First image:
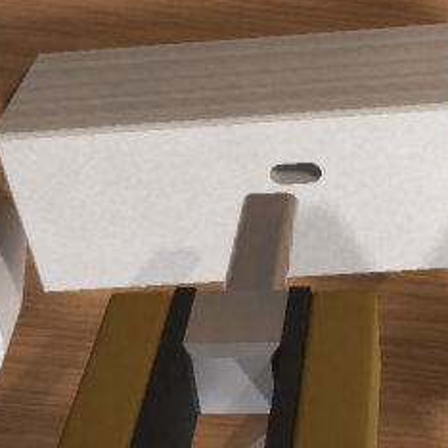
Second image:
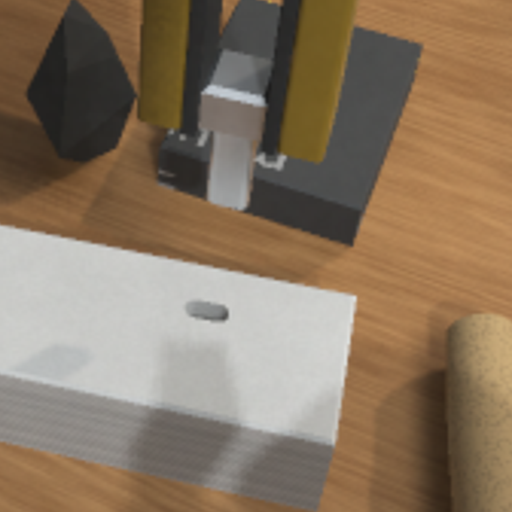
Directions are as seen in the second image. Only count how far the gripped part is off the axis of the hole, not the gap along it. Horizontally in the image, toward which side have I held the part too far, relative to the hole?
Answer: The right.
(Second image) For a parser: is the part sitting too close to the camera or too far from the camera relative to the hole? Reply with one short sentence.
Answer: It is too far from the camera.
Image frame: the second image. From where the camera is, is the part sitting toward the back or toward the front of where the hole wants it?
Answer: back
